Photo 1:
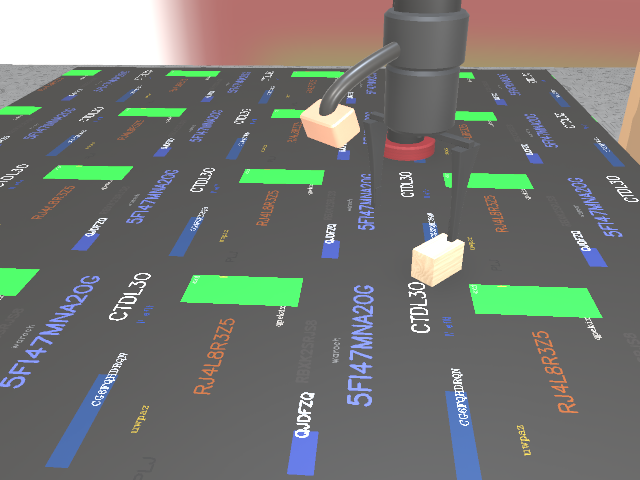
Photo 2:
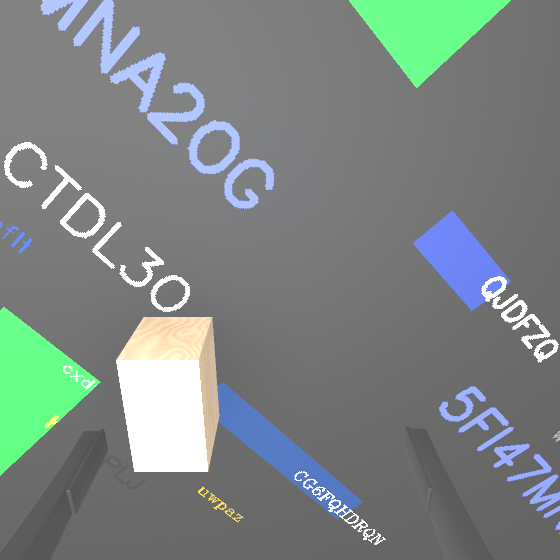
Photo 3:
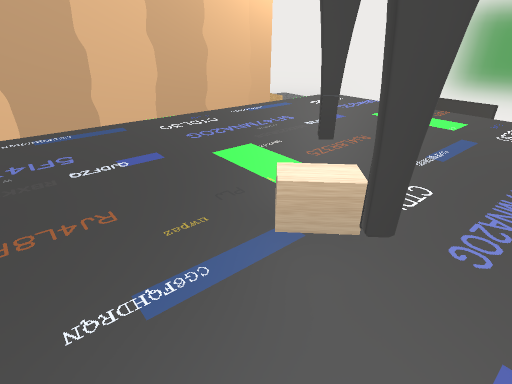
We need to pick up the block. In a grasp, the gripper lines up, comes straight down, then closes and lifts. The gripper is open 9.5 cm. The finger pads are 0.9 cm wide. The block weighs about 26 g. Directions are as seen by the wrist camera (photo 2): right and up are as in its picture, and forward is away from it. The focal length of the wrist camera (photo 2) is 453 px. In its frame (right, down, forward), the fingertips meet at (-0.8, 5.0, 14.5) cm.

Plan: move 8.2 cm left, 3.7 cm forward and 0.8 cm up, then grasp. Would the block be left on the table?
Yes.
